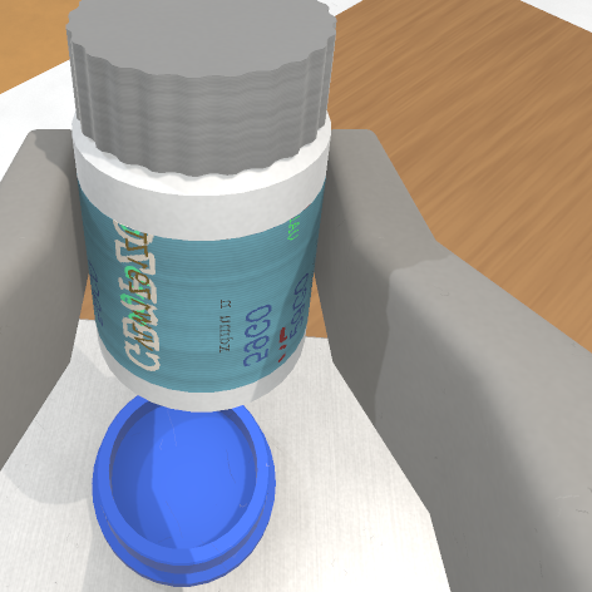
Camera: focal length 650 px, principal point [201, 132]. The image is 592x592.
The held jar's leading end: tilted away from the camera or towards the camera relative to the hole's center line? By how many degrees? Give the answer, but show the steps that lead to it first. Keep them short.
If it were straight, the held jar would be seen about 29° from end-on
It's seen about 41° from end-on
Its tail end leans 41 - 29 = 12° away from the camera, so its leading end points towards the camera
So: towards, 12°

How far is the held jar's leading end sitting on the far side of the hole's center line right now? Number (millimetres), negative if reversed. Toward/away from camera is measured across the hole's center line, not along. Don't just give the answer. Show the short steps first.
Leading end at [201, 327], hole at [183, 463]
Gap along the axis ≈ 76.0 mm
Pushed straight in, it lands at [202, 485]
Its miss has a component of 22.7 px towards the camera
Scale that way ≈ 4.33 px/mm
Offset = 22.7 / 4.33 = 5.2 mm
So: -5.2

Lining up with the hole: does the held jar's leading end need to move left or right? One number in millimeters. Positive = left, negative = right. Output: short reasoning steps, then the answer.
Leading end at [201, 327], hole at [183, 463]
Gap along the axis ≈ 76.0 mm
Pushed straight in, it lands at [202, 485]
Its miss has a component of 18.3 px right
Scale that way ≈ 4.04 px/mm
Offset = 18.3 / 4.04 = 4.5 mm
So: 4.5
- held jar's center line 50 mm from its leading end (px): [201, 48]
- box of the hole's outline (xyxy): [109, 391, 256, 548]
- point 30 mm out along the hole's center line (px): [180, 413]
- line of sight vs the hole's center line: 19°
